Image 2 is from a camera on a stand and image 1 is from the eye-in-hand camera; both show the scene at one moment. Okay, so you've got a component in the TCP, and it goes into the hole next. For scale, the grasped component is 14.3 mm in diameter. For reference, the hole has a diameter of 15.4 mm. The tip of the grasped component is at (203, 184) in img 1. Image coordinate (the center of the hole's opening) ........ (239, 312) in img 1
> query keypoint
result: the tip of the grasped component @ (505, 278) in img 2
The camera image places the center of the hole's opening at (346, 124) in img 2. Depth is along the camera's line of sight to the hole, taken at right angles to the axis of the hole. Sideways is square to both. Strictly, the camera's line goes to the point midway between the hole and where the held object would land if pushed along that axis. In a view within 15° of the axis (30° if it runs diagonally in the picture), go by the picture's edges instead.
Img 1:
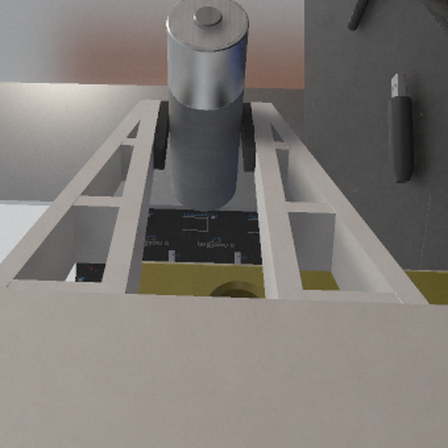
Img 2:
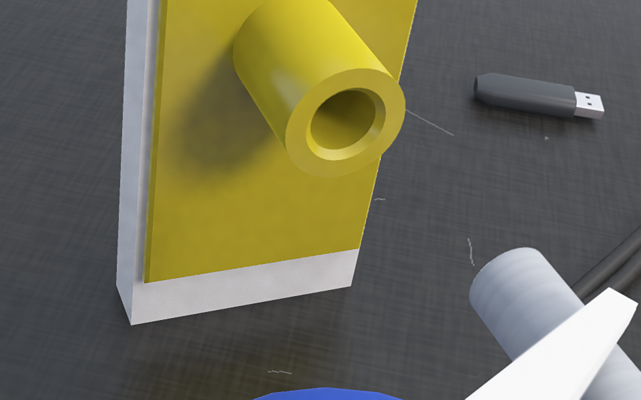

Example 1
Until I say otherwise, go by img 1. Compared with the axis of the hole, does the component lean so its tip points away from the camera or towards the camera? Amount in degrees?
1° towards

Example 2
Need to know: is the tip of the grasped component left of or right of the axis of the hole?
left

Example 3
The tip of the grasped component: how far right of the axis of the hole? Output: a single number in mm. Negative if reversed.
-10.4

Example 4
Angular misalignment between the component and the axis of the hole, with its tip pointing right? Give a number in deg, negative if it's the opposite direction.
0
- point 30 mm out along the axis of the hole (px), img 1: (244, 257)
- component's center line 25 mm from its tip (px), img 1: (205, 111)
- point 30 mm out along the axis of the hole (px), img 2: (408, 210)
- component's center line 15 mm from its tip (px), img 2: (555, 342)
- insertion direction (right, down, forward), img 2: [-0.39, -0.61, 0.69]
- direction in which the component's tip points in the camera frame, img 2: [-0.39, -0.61, 0.69]
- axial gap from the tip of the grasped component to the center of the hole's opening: 61.5 mm
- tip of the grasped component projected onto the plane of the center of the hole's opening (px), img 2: (354, 83)
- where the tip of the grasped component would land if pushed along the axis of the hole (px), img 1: (200, 311)

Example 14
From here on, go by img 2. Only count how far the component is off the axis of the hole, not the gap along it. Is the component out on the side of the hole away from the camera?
No

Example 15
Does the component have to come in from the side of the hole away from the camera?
No
